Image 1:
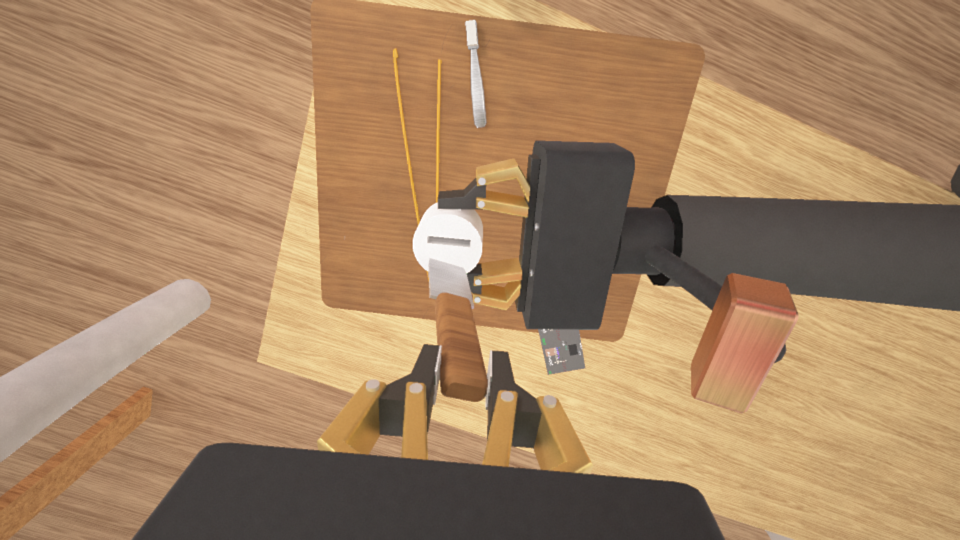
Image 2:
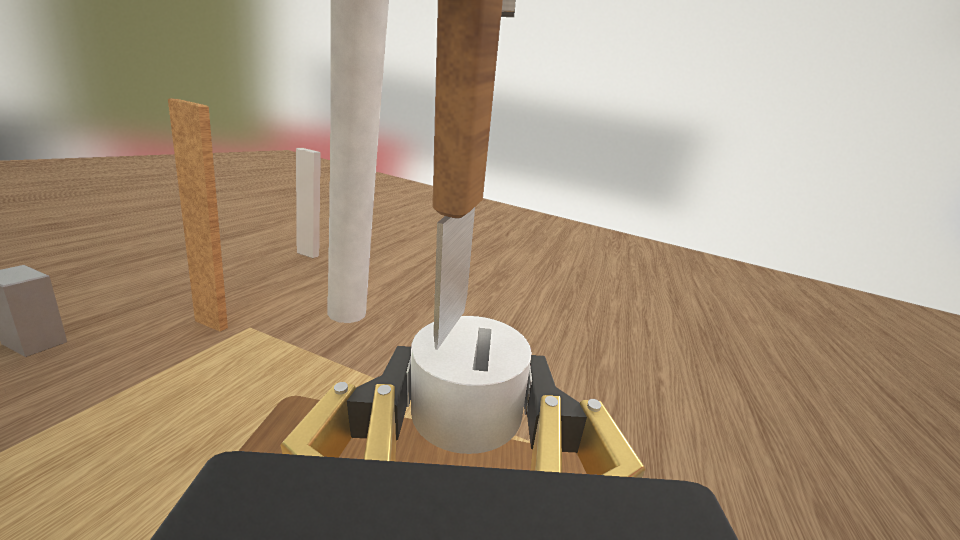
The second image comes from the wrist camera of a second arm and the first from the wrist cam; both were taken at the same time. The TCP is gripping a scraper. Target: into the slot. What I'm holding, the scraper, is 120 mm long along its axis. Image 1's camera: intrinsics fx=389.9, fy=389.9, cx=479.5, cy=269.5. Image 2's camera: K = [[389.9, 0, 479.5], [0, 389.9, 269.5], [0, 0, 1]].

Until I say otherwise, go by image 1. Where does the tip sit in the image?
(446, 263)
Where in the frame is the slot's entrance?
(448, 241)
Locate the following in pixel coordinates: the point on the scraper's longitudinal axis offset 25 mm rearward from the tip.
(449, 280)
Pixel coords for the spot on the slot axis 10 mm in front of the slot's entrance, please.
(447, 247)
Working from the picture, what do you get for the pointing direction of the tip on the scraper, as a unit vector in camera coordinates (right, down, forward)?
[-0.14, -0.44, 0.89]
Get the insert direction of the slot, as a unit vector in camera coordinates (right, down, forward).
[0.03, -0.46, 0.89]
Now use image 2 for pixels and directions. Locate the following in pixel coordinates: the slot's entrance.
(482, 347)
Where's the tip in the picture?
(450, 329)
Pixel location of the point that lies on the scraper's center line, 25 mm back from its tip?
(453, 275)
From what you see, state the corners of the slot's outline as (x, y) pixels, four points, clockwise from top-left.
(478, 327), (491, 328), (487, 371), (472, 370)
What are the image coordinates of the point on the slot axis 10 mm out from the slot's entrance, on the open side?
(484, 325)
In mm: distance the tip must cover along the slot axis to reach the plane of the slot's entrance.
6.6 mm
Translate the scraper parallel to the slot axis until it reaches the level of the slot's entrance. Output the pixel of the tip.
(449, 344)
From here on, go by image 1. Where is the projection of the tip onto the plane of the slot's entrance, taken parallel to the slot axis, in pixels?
(447, 259)
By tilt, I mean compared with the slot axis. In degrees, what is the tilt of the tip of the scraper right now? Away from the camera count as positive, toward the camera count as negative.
+3°
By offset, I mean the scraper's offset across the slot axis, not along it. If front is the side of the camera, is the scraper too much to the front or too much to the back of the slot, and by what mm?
Too much to the back, 12.9 mm.
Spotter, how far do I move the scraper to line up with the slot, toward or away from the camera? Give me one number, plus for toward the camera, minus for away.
+12.9 mm
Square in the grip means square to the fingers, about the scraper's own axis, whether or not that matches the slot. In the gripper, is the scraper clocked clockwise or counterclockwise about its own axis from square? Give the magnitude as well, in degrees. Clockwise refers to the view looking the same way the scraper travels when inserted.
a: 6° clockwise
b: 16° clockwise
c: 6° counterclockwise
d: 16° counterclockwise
b
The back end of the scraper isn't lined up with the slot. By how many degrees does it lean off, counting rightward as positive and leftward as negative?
+9°
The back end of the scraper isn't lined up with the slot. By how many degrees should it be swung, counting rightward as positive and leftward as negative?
-9°
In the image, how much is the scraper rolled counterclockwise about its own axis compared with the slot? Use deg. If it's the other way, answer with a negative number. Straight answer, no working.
-16
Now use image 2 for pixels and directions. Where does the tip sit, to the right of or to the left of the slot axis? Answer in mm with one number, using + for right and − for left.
-13.0
